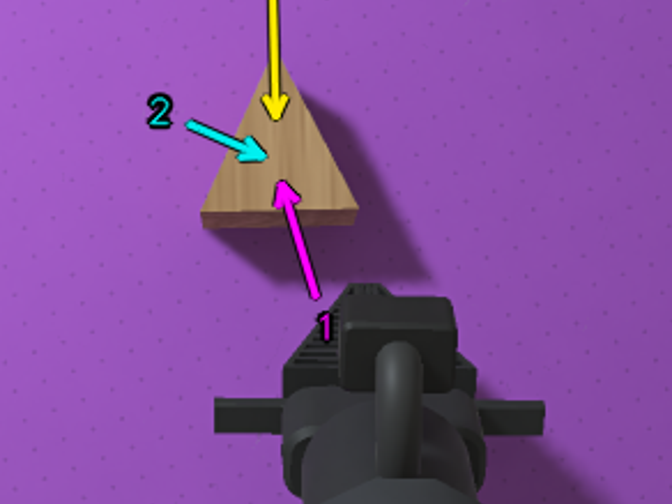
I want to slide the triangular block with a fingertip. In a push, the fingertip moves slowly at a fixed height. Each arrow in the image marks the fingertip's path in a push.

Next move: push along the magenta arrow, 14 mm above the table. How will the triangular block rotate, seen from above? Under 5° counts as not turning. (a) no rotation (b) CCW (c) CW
a
